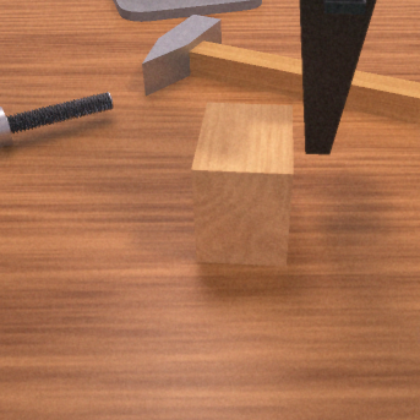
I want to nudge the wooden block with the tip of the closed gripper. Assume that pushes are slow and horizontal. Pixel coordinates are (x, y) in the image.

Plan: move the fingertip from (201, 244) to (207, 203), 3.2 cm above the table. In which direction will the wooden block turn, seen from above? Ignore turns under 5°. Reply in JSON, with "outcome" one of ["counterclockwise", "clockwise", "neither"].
{"outcome": "clockwise"}
